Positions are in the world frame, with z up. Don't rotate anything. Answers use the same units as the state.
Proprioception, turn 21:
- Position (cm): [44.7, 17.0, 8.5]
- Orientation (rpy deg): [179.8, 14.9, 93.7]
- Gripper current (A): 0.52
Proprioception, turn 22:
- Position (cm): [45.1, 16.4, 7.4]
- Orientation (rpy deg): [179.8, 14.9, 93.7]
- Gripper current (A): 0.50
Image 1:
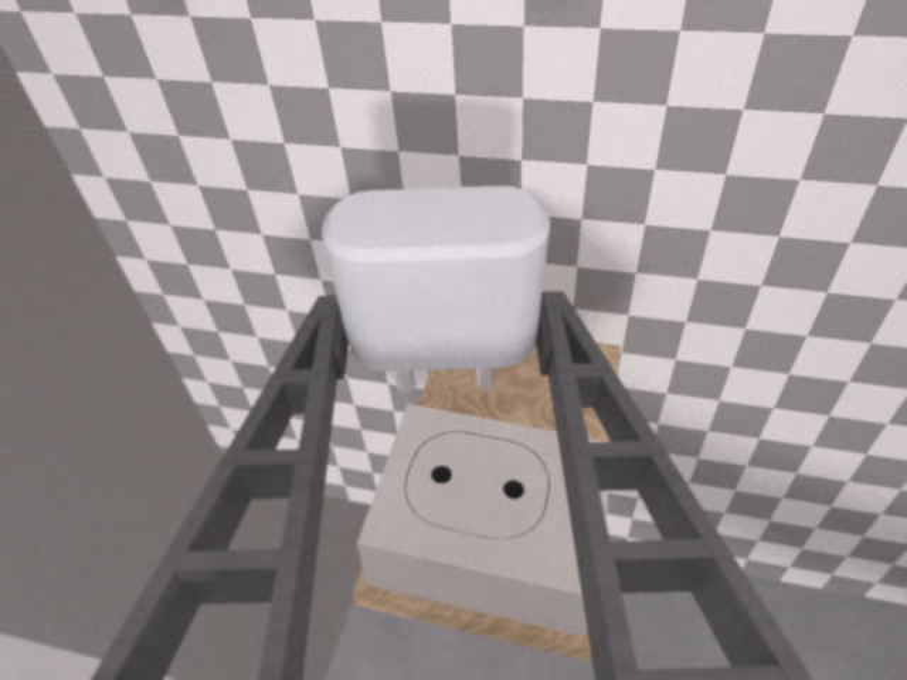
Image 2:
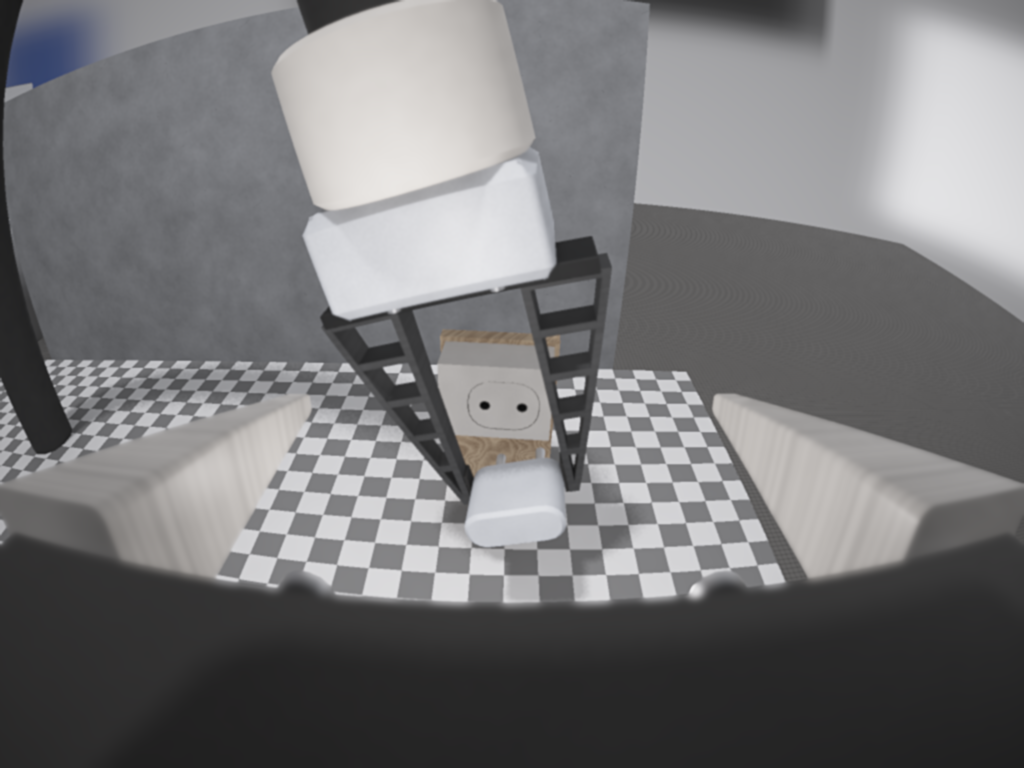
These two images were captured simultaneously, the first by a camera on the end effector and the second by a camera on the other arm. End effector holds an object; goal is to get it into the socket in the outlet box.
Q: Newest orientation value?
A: [179.8, 14.9, 93.7]
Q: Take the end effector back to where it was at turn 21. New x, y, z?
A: [44.7, 17.0, 8.5]
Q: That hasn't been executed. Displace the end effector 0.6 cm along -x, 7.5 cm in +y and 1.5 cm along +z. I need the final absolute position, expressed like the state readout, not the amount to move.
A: [44.5, 23.9, 8.9]
